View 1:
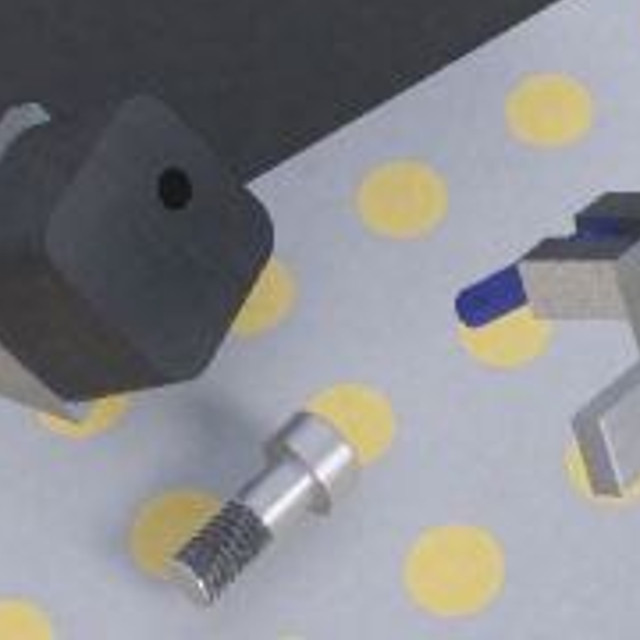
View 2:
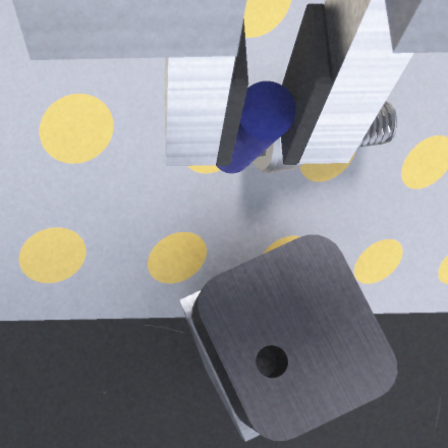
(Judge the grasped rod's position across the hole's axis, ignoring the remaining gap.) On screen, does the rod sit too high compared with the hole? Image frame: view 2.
Yes

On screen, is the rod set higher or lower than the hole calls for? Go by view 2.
higher

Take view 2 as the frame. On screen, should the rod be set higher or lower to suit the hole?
lower

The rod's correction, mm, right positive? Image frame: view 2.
12.4 mm

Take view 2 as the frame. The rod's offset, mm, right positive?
-12.4 mm

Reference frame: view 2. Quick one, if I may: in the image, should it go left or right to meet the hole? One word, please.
right

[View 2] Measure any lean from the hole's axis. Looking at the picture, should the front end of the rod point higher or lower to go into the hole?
lower

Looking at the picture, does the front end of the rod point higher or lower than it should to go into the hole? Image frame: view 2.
higher

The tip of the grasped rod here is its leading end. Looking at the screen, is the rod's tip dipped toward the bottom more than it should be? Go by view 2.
No
